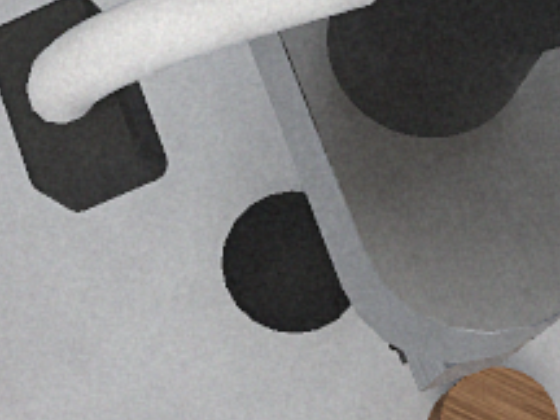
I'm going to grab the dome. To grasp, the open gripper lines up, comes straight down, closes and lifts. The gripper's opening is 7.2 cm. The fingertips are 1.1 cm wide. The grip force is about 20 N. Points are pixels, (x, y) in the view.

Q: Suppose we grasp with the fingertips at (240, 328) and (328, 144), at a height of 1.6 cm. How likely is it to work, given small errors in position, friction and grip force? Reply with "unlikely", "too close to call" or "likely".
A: unlikely
